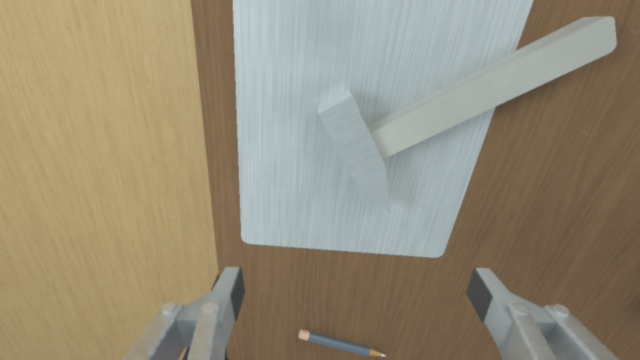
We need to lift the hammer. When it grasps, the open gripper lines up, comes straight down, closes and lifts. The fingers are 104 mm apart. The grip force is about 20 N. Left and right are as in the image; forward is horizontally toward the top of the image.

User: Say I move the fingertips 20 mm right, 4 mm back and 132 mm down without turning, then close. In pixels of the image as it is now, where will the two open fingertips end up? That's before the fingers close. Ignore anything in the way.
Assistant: (303, 167) and (424, 167)

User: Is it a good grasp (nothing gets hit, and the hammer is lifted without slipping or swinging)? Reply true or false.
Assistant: true
